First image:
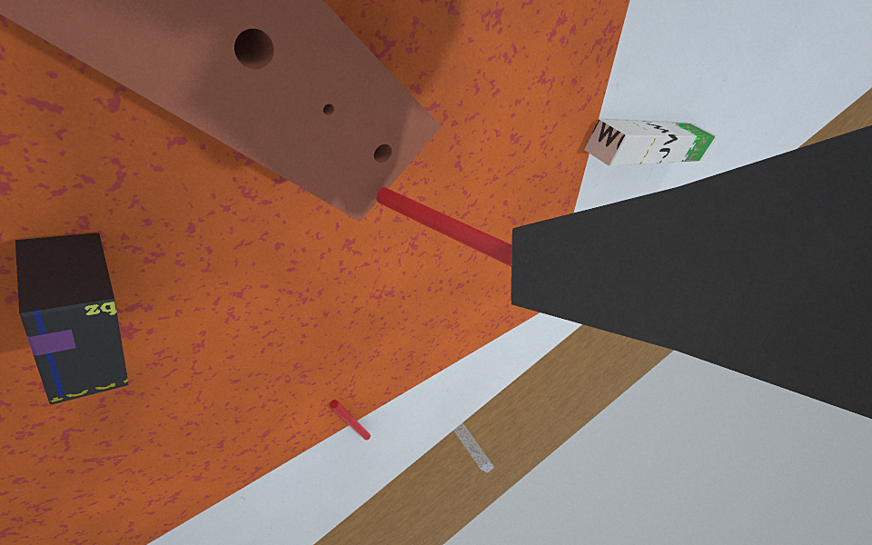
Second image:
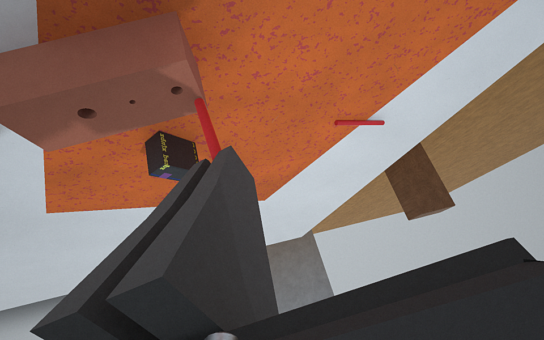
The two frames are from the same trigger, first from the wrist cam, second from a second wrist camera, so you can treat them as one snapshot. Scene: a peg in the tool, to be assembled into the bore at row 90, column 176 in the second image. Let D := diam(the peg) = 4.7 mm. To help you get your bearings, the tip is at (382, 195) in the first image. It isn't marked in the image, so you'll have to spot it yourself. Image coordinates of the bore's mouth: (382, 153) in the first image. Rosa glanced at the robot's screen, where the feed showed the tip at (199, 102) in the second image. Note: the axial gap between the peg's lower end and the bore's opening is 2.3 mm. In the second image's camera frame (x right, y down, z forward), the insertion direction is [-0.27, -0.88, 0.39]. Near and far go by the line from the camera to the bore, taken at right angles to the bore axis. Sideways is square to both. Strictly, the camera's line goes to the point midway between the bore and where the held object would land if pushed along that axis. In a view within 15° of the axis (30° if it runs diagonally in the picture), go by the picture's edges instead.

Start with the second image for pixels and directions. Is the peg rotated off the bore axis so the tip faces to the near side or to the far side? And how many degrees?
Far side, 17.5°
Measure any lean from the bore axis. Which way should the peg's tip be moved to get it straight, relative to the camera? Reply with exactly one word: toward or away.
toward
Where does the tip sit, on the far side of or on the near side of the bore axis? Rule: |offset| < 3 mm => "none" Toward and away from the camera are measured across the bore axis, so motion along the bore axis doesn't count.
Far side
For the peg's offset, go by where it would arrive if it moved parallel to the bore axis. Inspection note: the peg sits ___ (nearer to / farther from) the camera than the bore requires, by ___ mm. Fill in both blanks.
Farther from, 7.4 mm
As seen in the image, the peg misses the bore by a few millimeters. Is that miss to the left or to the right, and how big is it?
To the right, 8.8 mm
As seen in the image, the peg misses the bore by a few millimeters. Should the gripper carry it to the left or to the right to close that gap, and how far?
To the left, 8.8 mm
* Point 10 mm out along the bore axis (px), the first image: (402, 172)
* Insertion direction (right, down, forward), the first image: [-0.54, -0.62, 0.56]
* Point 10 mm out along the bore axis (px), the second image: (180, 108)
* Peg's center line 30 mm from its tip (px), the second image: (212, 142)
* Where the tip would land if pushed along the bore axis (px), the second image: (198, 98)
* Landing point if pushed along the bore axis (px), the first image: (378, 191)
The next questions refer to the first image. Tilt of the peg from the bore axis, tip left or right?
Left
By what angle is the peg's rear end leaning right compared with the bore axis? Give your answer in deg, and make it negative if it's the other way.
+17.3
